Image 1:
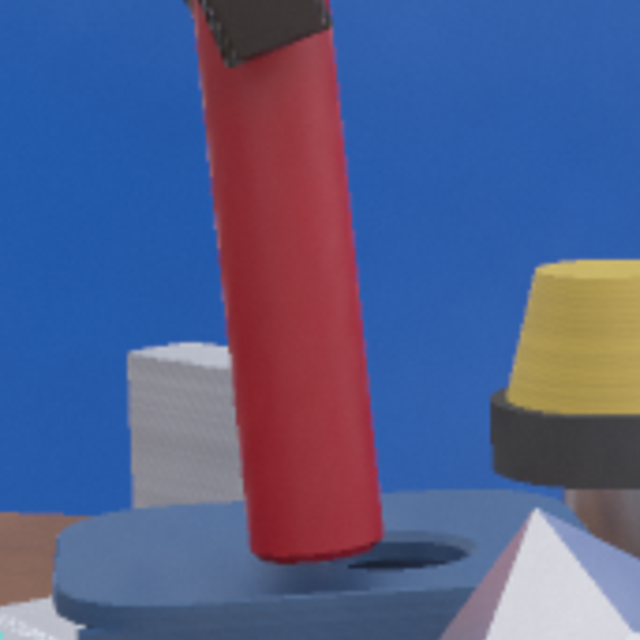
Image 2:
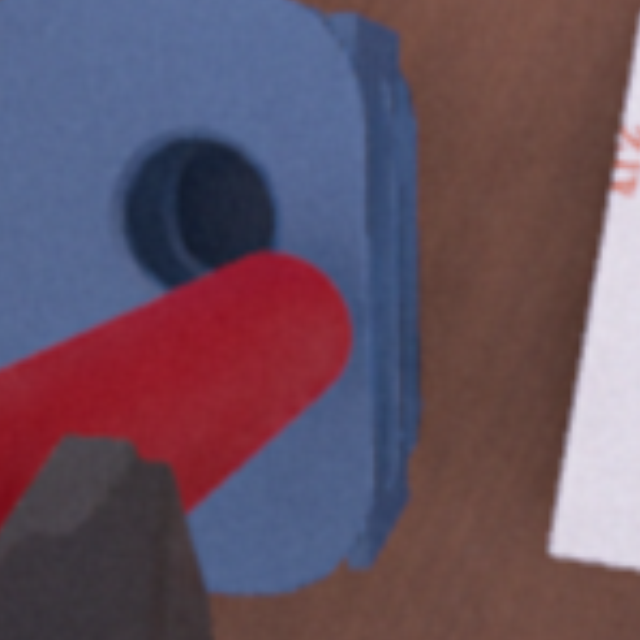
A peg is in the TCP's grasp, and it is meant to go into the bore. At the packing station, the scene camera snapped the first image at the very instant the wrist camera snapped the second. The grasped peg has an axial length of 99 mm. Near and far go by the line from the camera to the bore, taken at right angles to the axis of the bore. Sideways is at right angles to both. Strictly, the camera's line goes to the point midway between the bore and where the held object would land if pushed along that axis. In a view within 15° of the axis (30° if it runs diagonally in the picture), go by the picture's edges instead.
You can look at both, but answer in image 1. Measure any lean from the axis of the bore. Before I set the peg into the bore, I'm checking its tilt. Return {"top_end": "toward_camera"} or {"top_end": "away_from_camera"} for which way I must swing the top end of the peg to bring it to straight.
{"top_end": "toward_camera"}
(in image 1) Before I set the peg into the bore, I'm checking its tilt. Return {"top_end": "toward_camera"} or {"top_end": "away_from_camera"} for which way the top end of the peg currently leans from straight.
{"top_end": "away_from_camera"}
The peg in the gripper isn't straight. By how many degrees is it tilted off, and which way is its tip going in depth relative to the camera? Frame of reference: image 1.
4°, tip toward the camera
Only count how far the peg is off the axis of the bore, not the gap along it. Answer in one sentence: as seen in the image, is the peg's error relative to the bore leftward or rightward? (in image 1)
Its error is leftward.
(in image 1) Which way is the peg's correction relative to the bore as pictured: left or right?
Right
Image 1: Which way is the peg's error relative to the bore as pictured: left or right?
Left
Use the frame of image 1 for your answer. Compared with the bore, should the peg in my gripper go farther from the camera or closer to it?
It should go farther from the camera.
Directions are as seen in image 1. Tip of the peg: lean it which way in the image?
Left
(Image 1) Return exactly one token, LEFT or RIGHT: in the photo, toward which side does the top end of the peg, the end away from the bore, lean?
LEFT
